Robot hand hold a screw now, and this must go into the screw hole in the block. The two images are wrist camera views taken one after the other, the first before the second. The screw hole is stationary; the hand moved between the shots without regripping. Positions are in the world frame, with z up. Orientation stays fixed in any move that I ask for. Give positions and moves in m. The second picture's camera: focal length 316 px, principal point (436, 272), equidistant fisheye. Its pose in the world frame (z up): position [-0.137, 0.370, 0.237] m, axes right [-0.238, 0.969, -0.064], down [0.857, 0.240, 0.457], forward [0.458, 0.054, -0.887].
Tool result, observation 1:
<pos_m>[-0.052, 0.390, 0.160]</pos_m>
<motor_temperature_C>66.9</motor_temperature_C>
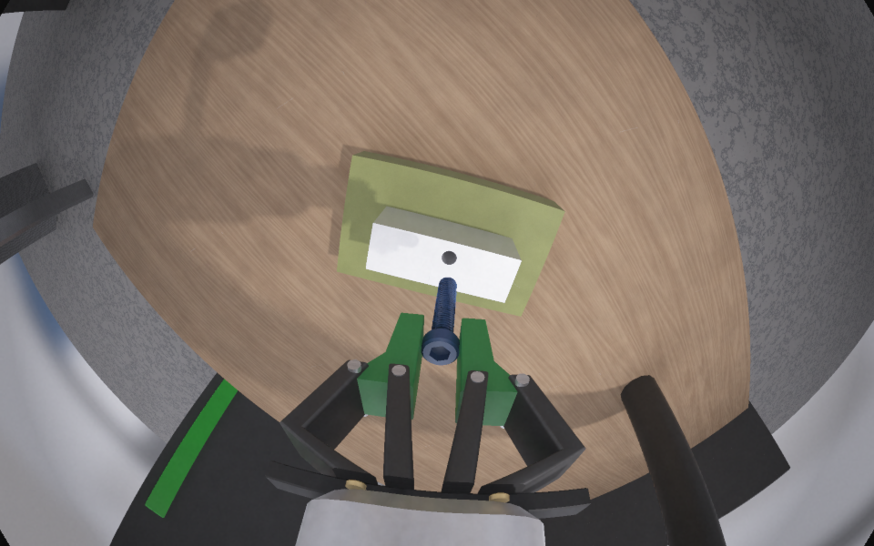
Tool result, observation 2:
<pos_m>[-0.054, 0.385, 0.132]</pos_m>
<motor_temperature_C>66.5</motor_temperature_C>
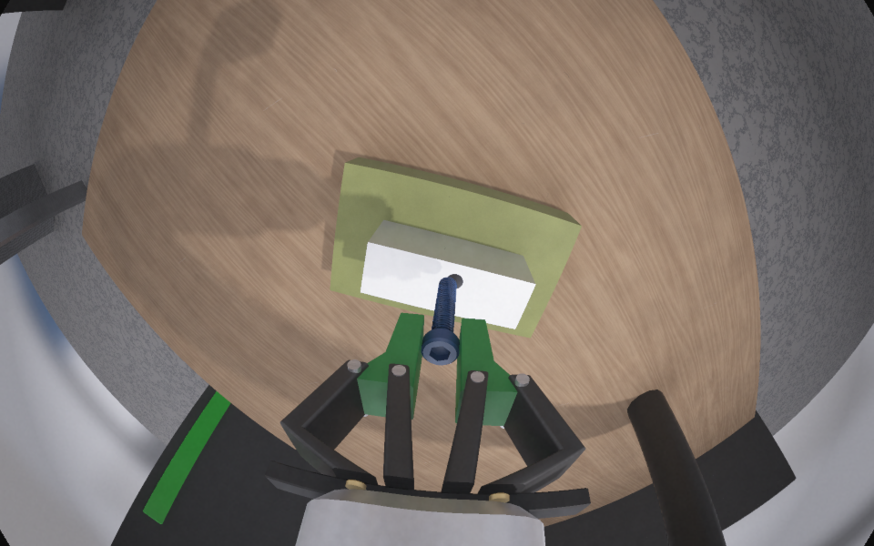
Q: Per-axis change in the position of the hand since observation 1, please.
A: [-0.002, -0.005, -0.028]
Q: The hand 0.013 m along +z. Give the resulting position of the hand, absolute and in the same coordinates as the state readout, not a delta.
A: [-0.054, 0.385, 0.145]
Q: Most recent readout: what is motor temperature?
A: 66.5 C
